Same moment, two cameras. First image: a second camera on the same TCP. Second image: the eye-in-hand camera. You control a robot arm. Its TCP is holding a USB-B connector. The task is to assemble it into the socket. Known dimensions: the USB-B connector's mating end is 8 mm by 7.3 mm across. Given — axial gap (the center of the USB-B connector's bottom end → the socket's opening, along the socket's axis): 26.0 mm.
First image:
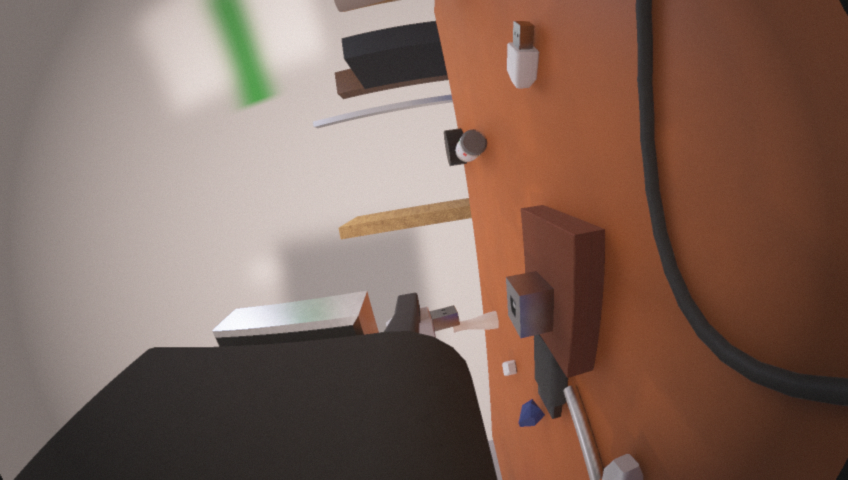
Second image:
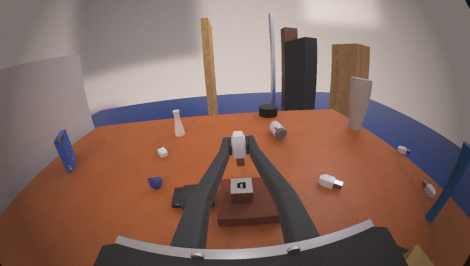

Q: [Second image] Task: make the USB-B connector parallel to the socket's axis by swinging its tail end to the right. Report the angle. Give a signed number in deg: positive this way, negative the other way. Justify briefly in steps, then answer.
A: Leading end at (240, 163)
30 mm back along its center line: (237, 136)
If it were straight, that would be at (239, 134)
The difference has a component of 1.8 px to the left
At about 1.22 px/mm, that's 1.8 / 1.22 = 1.5 mm
Its tail end leans asin(1.5 / 30) = 3° that way, so its leading end points to the right
Answer: 3
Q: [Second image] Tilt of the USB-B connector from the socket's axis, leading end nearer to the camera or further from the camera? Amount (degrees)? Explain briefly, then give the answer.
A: Leading end at (240, 163)
30 mm back along its center line: (237, 136)
If it were straight, that would be at (239, 134)
The difference has a component of 1.9 px nearer to the camera
At about 0.53 px/mm, that's 1.9 / 0.53 = 3.6 mm
Its tail end leans asin(3.6 / 30) = 7° that way, so its leading end points further from the camera
Answer: further, 7 deg
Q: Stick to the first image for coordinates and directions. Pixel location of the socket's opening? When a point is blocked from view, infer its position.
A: (513, 306)
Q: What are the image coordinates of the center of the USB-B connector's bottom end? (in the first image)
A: (457, 315)
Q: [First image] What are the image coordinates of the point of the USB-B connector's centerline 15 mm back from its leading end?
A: (425, 323)
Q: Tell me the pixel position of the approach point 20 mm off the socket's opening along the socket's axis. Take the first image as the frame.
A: (470, 314)
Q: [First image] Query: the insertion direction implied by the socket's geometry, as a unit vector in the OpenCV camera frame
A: [0.99, -0.16, -0.05]
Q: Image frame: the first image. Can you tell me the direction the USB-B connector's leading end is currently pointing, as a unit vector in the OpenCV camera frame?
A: [0.97, -0.24, 0.06]
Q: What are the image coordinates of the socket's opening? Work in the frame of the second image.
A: (241, 185)
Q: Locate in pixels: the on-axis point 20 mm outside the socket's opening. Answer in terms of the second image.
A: (240, 169)
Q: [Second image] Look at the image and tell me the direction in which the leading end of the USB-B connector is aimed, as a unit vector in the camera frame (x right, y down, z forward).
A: [0.11, 0.85, 0.51]
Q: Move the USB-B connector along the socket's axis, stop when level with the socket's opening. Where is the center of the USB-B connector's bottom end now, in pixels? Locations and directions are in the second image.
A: (241, 184)
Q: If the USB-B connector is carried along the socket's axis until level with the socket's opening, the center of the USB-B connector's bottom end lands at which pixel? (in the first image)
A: (512, 305)
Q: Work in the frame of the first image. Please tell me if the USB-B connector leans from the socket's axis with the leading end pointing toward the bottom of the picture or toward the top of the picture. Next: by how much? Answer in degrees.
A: up, 6 deg
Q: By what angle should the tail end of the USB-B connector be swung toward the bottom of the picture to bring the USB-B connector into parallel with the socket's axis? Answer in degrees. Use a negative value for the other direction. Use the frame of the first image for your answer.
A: -6
